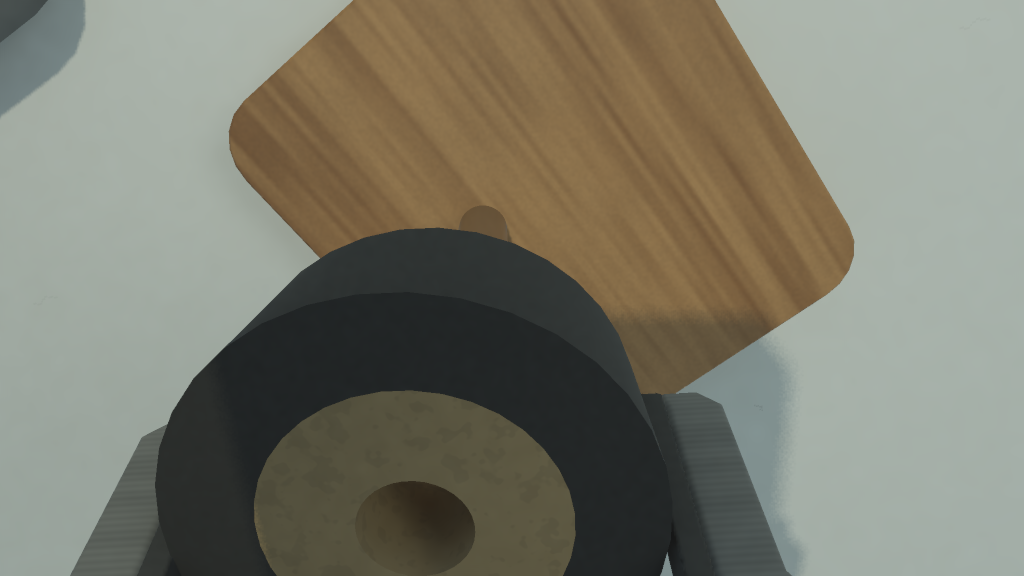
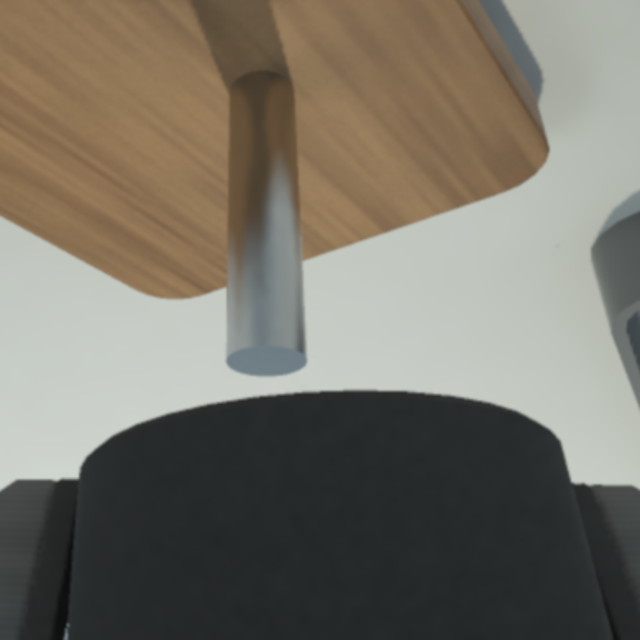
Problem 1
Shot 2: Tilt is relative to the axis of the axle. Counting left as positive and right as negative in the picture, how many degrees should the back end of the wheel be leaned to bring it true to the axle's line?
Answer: 2°
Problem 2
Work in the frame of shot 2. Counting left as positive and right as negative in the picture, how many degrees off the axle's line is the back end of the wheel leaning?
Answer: -2°
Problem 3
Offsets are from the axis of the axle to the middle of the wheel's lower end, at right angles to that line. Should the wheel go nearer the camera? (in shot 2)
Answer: No
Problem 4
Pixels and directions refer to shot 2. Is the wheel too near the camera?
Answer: Yes
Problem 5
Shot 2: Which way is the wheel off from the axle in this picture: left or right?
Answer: right
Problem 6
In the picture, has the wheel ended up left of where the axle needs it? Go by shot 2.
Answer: No
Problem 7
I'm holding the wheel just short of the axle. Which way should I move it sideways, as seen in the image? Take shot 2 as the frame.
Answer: Left.
